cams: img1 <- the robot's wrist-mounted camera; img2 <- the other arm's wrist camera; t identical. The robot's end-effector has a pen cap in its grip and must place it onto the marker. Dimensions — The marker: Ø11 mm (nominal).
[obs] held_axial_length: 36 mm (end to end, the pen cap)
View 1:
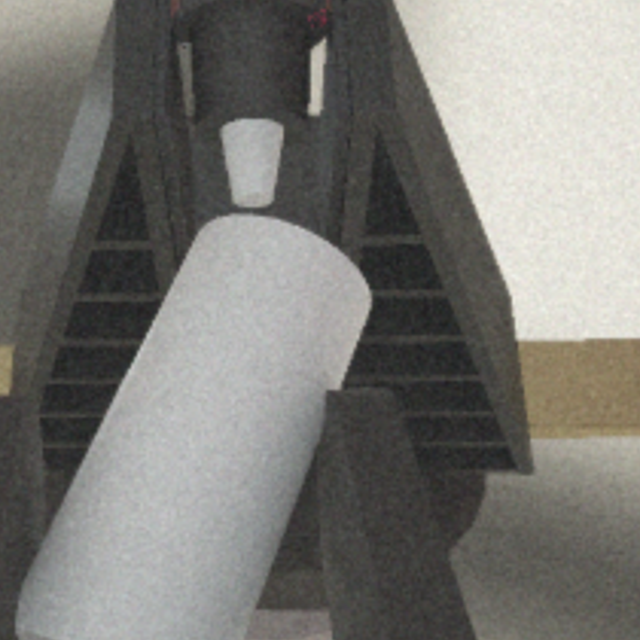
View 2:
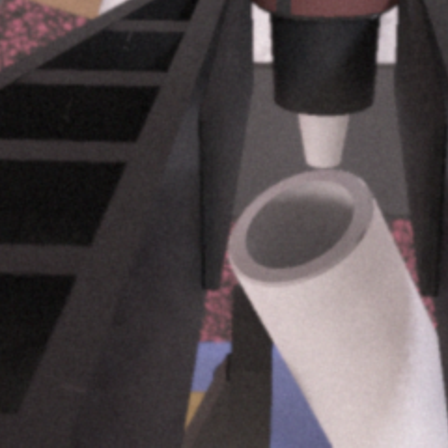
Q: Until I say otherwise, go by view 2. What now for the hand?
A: Swing the pen cap's tail end 21.7° to the left and 17.0° toward the viewer, pivoting on its leading end. Shift the pen cap 2.3 mm to the right and 1.0 mm away from the viewer. Then guide it straight on.
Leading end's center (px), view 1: (281, 273)
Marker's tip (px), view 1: (252, 200)
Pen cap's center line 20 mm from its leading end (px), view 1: (189, 482)
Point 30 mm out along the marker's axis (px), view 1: (258, 571)
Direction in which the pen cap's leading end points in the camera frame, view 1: [0.41, -0.75, 0.52]
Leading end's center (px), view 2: (299, 223)
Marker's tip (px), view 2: (323, 161)
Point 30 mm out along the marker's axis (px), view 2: (319, 433)
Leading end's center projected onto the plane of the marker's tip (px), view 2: (299, 164)
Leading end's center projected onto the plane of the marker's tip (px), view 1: (280, 204)
